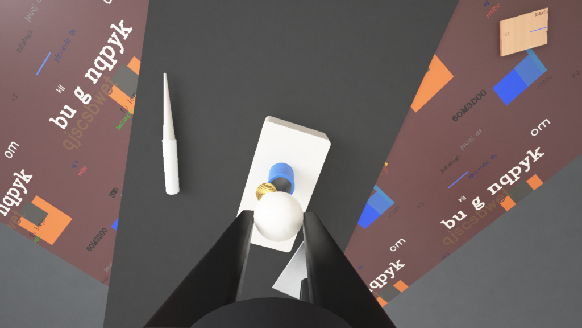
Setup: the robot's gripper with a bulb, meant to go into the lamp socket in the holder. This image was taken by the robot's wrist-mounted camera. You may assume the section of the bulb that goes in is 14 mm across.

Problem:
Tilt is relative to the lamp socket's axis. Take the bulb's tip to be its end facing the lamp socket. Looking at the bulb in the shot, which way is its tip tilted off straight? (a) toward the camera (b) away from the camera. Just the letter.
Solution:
a
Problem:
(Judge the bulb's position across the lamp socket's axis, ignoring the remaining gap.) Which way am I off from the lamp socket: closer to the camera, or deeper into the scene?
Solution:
Deeper into the scene.
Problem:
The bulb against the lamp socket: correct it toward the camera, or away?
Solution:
toward the camera
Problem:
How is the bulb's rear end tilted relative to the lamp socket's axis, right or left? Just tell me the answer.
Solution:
right
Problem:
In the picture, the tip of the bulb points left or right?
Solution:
left
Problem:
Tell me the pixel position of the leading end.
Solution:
(265, 191)
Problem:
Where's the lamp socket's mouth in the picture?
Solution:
(280, 187)
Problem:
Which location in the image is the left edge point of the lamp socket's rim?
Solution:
(269, 186)
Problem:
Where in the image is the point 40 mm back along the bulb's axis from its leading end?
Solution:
(283, 225)
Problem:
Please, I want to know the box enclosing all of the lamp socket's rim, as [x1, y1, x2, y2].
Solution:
[269, 177, 291, 197]
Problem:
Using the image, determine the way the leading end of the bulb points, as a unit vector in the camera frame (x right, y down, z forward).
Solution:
[-0.33, -0.38, 0.87]
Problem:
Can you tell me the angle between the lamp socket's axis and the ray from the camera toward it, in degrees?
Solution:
24°
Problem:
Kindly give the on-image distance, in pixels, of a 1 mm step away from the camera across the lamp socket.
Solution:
1.4
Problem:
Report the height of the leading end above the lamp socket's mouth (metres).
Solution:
0.0021 m
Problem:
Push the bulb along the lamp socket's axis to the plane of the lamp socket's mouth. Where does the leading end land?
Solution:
(265, 190)
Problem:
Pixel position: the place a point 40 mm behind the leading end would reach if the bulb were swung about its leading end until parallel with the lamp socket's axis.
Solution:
(260, 223)
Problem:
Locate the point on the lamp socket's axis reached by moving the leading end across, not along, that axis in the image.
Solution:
(280, 188)
